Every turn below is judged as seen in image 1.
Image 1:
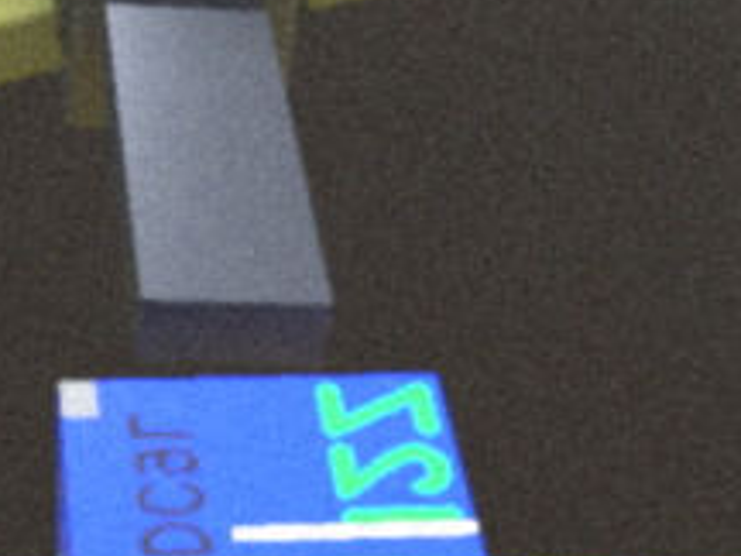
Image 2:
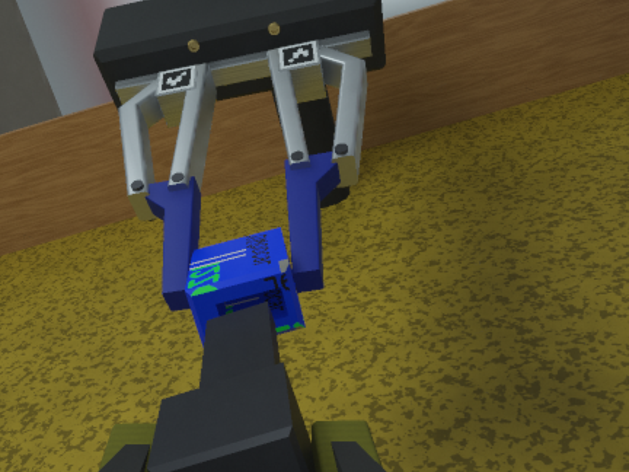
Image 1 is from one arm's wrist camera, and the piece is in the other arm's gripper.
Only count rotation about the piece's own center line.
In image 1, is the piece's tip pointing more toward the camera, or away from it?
toward

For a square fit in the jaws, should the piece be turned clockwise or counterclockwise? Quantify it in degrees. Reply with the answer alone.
counterclockwise, 18°

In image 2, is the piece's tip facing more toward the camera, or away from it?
away

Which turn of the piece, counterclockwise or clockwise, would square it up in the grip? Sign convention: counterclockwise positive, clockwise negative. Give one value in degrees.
18
